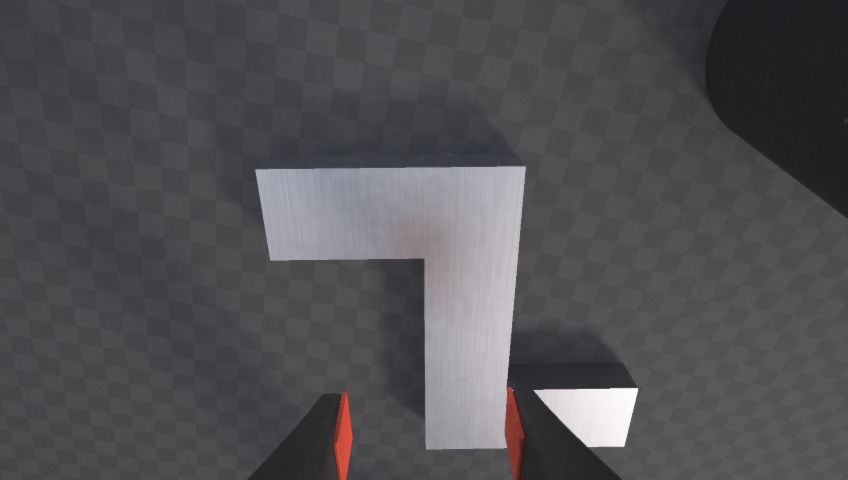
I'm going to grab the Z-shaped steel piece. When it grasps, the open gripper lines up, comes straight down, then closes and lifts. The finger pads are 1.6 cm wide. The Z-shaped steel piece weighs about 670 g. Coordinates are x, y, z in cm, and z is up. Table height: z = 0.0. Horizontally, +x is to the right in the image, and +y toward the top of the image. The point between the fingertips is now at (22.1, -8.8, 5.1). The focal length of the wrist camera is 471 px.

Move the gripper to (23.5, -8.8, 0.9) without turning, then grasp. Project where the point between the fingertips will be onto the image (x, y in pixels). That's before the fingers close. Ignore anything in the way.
(465, 319)

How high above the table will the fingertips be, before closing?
0.9 cm

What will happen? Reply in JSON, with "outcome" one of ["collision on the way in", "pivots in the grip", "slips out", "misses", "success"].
{"outcome": "success"}

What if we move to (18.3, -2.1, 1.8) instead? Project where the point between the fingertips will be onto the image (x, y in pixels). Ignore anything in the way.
(281, 129)

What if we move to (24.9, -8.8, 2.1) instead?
(512, 341)

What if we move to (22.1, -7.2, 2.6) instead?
(426, 307)

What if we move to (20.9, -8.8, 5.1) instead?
(382, 413)
